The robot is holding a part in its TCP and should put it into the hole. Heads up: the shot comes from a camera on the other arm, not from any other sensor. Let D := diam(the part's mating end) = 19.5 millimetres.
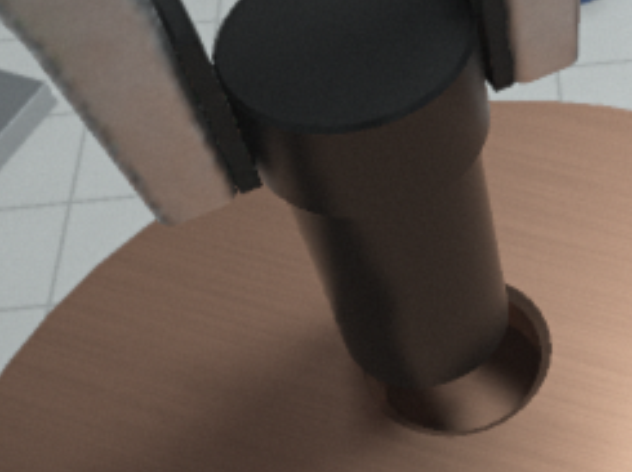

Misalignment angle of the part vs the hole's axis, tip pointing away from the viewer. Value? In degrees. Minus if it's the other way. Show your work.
Tip at [428, 325]
30 mm back along its center line: [379, 156]
If it were straight, that would be at [379, 156]
The difference has a component of 0.0 px toward the viewer
At about 7.68 px/mm, that's 0.0 / 7.68 = 0.0 mm
Its top leans asin(0.0 / 30) = 0° that way
Final answer: 0

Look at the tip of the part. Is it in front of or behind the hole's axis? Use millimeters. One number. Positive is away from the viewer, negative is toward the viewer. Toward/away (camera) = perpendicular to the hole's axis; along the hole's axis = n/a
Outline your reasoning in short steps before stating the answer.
Tip at [428, 325], hole at [457, 352]
Gap along the axis ≈ 1.6 mm
Pushed straight in, it lands at [430, 332]
Its miss has a component of 26.4 px away from the viewer
Scale that way ≈ 7.04 px/mm
Offset = 26.4 / 7.04 = 3.8 mm
Final answer: 3.8
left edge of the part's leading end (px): [363, 342]
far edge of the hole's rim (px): [439, 287]
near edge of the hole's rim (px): [476, 422]
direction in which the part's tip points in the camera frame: [0.02, 0.56, 0.83]
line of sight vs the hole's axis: 33°
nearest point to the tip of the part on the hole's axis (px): [455, 345]
